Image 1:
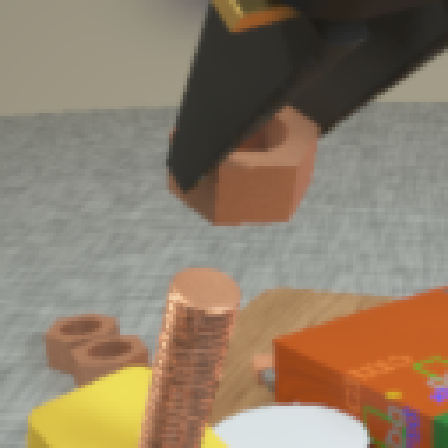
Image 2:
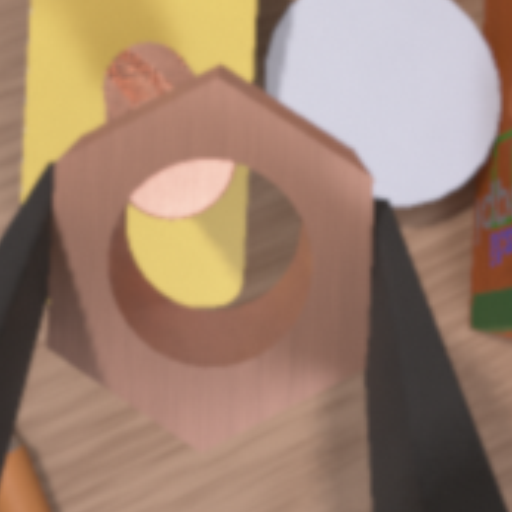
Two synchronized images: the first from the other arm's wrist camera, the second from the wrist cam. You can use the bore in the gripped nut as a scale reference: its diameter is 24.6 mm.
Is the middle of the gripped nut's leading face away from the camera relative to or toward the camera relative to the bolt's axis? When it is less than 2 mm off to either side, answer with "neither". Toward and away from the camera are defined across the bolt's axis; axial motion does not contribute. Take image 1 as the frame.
neither
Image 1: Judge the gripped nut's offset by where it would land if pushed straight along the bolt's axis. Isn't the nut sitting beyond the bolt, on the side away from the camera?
Yes
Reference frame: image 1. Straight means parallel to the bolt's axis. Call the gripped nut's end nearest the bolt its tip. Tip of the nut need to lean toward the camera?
Yes
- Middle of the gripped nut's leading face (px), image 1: [239, 186]
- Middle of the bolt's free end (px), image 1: [206, 287]
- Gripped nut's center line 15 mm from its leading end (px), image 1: [244, 144]
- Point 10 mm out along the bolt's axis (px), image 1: [213, 262]
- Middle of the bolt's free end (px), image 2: [174, 156]
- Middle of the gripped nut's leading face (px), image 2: [213, 221]
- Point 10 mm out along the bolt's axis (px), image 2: [179, 170]
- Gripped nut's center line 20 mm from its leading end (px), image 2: [209, 262]
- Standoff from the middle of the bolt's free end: 38 mm
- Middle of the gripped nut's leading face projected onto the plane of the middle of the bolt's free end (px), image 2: [187, 158]
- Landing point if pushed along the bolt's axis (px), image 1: [213, 286]
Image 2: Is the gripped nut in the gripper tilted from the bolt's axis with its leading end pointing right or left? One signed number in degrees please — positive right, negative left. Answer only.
8
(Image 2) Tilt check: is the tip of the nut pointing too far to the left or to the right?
right
